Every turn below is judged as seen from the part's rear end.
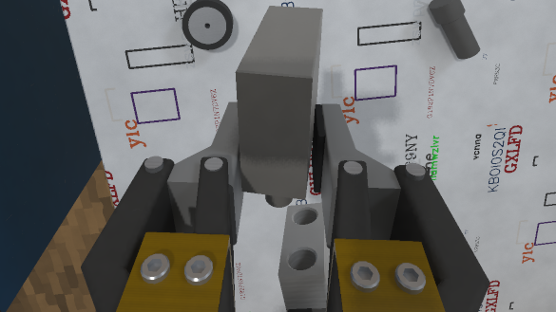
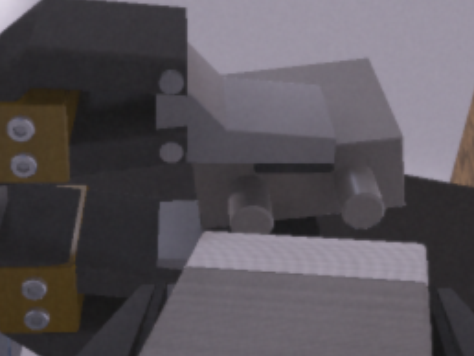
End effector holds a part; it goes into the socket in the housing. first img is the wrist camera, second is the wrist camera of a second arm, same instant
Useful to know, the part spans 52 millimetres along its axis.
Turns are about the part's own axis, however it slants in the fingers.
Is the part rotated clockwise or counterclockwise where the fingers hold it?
clockwise
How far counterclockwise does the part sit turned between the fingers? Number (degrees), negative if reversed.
-7
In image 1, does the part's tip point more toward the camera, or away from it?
away
